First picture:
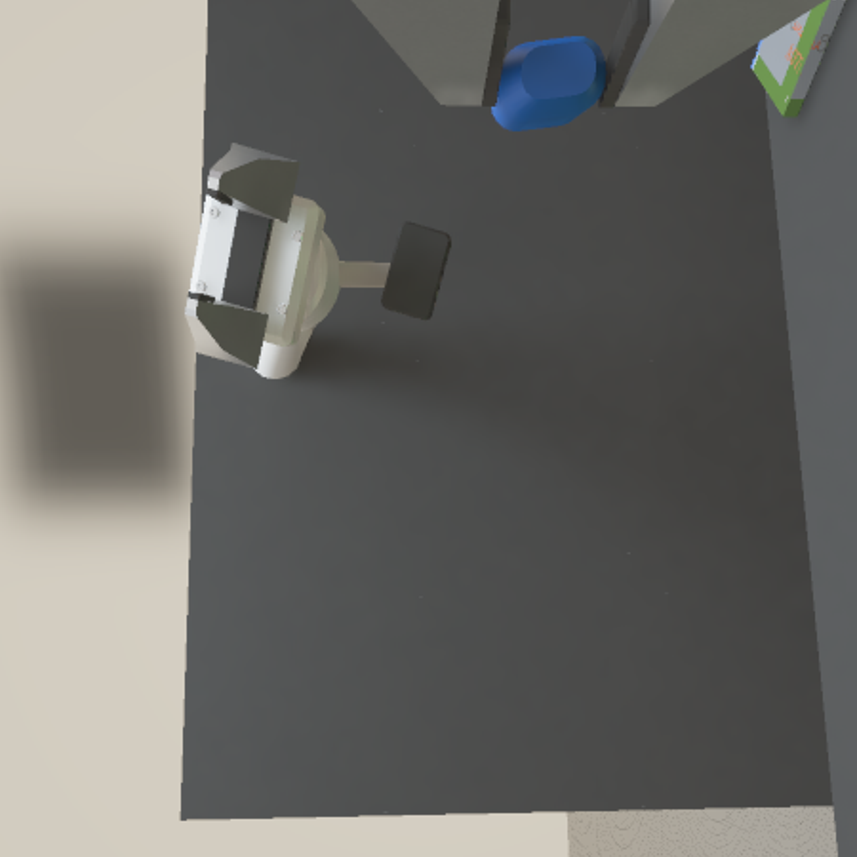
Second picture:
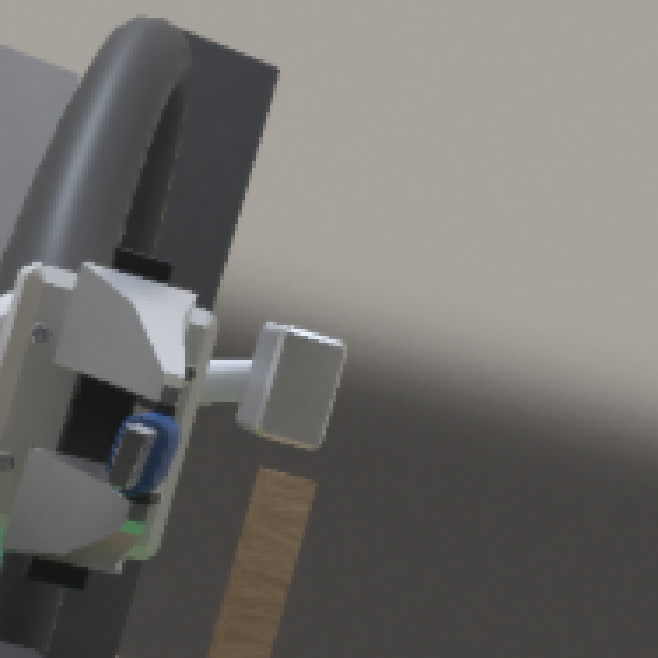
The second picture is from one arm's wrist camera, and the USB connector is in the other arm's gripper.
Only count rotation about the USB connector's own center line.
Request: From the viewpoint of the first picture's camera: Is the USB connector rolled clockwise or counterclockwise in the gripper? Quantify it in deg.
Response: Counterclockwise, 7°

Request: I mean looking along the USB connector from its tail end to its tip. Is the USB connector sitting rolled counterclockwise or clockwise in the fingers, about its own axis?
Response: Counterclockwise

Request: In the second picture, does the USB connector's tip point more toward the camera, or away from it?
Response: Toward

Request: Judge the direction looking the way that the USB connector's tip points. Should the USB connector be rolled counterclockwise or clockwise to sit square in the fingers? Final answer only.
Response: Clockwise
